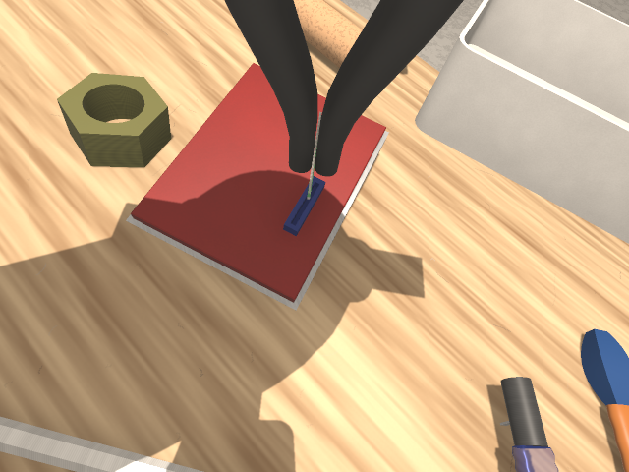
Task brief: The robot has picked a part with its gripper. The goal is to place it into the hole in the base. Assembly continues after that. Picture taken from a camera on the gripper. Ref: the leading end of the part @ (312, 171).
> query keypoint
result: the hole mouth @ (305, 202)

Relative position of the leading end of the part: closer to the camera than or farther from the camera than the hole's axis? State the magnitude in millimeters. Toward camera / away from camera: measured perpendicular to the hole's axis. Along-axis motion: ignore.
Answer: Farther, 3.6 mm
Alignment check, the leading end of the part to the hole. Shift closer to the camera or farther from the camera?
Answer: Closer
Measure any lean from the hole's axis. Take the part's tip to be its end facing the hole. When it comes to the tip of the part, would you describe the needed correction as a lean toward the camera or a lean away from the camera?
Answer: Toward
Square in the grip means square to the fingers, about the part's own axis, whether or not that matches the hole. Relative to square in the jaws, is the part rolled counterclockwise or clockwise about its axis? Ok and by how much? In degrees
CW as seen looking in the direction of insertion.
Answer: Clockwise, 1°
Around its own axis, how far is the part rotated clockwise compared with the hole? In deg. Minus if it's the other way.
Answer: -19
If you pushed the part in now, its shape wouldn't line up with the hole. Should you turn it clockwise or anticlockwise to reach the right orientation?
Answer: Turn it clockwise.
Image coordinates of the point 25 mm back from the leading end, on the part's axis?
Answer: (315, 150)
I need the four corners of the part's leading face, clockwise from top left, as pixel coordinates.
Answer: (315, 143), (317, 144), (309, 199), (306, 198)
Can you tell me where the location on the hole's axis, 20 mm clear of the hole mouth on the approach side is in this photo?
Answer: (311, 177)
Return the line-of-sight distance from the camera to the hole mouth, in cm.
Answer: 17.3 cm
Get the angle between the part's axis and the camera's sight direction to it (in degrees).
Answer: 16°
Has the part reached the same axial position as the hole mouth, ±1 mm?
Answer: No
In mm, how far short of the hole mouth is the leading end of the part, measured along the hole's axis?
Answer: 19.1 mm
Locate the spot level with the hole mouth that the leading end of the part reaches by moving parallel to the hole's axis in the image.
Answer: (306, 195)
